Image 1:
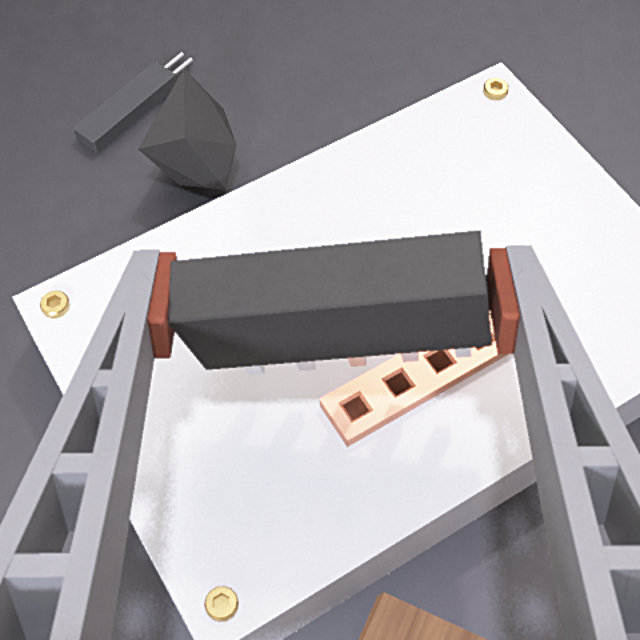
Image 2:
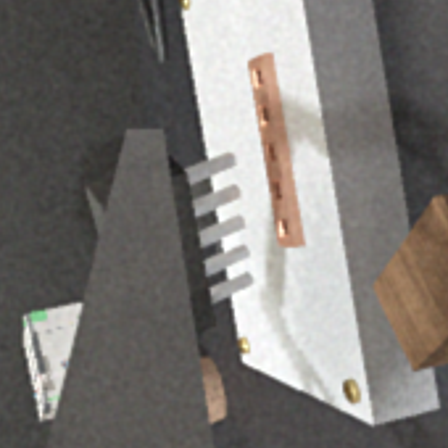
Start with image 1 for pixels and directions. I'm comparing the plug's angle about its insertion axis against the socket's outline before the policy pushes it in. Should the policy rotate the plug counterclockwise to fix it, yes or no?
Yes.
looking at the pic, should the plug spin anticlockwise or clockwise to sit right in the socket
anticlockwise
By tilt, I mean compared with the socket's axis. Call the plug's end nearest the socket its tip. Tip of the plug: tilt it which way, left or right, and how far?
9° to the left
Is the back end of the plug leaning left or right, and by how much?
Left, 9°
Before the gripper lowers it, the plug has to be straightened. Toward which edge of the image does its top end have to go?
Right
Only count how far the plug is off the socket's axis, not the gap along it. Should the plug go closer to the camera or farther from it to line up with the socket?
Farther
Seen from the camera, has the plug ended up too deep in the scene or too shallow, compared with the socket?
Too shallow
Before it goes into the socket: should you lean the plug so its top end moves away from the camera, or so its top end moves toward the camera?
away
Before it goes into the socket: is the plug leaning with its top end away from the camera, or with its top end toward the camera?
toward
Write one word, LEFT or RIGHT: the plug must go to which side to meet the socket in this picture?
RIGHT
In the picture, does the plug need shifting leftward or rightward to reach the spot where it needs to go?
It needs shifting rightward.
